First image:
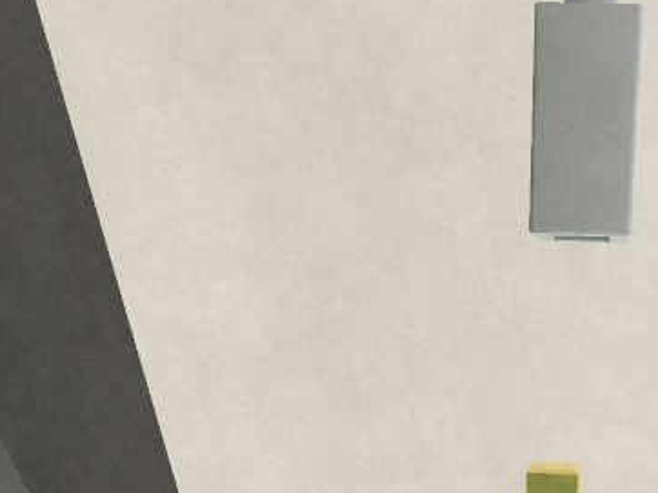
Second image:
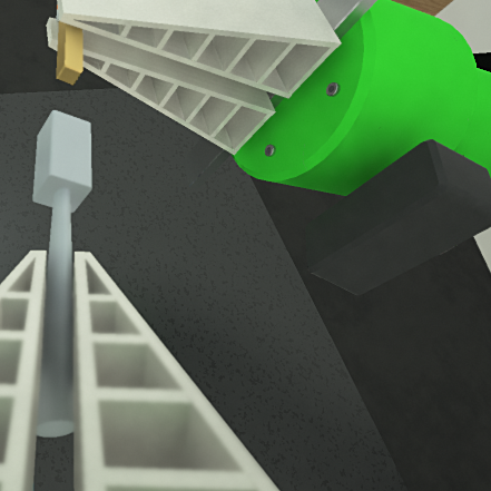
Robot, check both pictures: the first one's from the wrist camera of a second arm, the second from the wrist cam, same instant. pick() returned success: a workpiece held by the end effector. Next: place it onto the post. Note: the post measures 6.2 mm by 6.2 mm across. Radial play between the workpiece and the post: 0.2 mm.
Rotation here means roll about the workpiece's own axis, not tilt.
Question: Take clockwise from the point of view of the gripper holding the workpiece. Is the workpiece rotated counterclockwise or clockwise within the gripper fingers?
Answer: clockwise
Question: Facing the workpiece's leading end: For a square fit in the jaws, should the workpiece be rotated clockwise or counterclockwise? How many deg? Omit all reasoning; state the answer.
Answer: clockwise, 23 degrees
